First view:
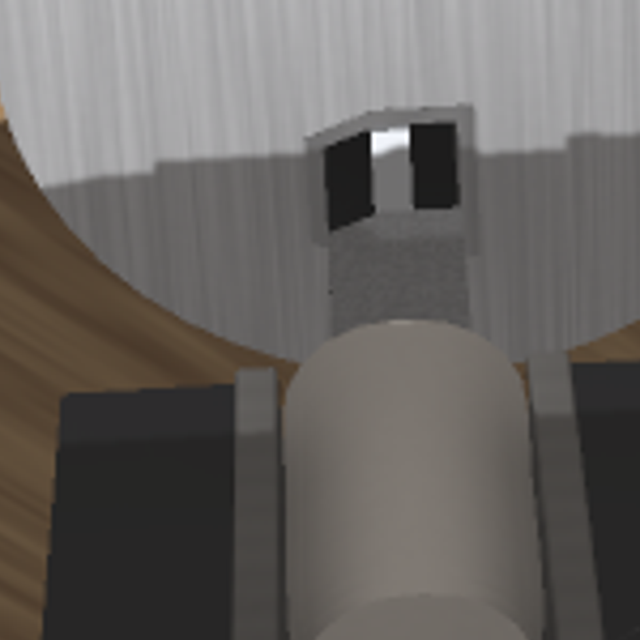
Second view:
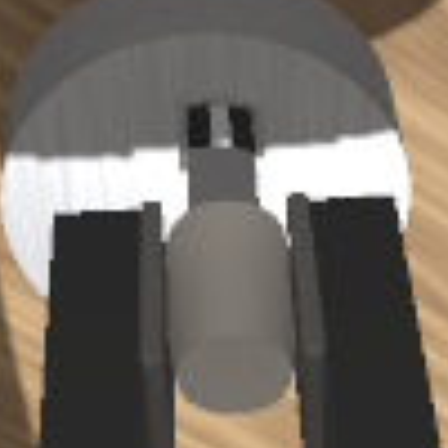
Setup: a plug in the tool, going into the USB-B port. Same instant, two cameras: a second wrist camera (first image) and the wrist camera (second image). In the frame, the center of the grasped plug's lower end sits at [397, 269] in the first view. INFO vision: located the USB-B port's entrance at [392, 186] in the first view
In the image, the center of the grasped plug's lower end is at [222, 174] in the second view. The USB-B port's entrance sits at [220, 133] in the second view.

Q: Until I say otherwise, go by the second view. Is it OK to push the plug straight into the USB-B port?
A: Yes. It's lined up and straight, so guide it straight in.
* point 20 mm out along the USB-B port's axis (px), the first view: [404, 407]
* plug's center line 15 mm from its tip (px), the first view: [406, 443]
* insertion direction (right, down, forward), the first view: [-0.05, -0.45, 0.89]
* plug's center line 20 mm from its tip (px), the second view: [229, 291]
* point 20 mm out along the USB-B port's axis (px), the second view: [226, 243]
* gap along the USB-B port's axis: 7.8 mm
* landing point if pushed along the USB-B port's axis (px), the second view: [220, 132]
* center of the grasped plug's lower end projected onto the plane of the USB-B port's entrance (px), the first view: [392, 186]
